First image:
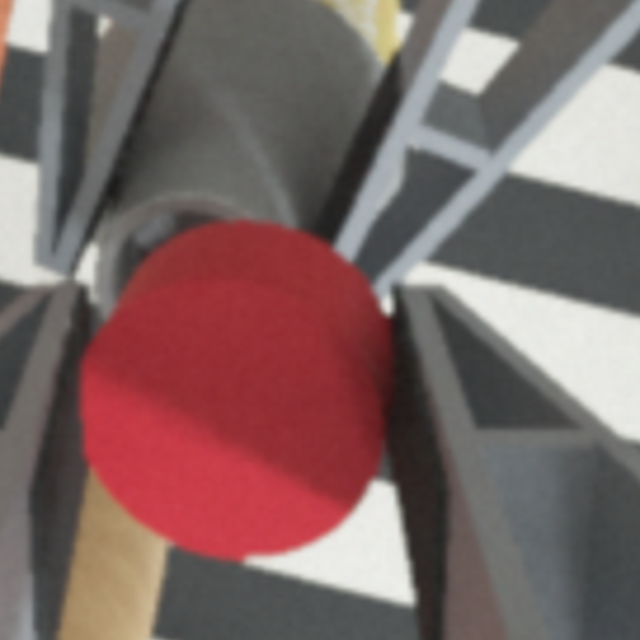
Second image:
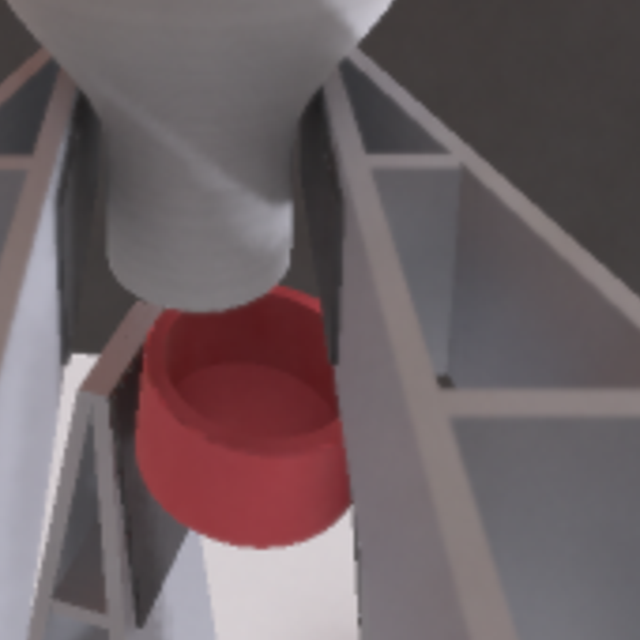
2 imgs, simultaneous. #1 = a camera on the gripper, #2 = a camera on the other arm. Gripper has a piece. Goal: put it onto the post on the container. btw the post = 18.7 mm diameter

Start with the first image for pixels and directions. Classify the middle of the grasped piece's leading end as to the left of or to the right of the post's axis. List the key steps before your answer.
Leading end at [254, 351], post at [191, 287]
Gap along the axis ≈ 11.3 mm
Pushed straight on, it lands at [264, 293]
Its miss has a component of 72.2 px to the right
Scale that way ≈ 10.77 px/mm
Offset = 72.2 / 10.77 = 6.7 mm
Answer: Right
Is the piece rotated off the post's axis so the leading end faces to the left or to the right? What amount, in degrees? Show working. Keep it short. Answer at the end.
Leading end at [254, 351]
10 mm back along its center line: [231, 410]
If it were straight, that would be at [244, 411]
The difference has a component of 12.8 px to the left
At about 12.75 px/mm, that's 12.8 / 12.75 = 1.0 mm
Its tail end leans asin(1.0 / 10) = 6° that way, so its leading end points to the right
Answer: Right, 6°
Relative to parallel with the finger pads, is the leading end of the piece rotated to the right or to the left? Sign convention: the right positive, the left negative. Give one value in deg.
+11
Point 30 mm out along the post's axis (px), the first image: [141, 464]
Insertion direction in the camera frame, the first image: [0.08, -0.26, 0.96]
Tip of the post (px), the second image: [199, 253]
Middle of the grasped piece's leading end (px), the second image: [260, 358]
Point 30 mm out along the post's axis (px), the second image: [199, 484]
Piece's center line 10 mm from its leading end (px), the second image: [250, 433]
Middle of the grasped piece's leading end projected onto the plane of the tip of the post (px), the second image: [262, 266]
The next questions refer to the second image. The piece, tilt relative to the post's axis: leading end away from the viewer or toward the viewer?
Toward
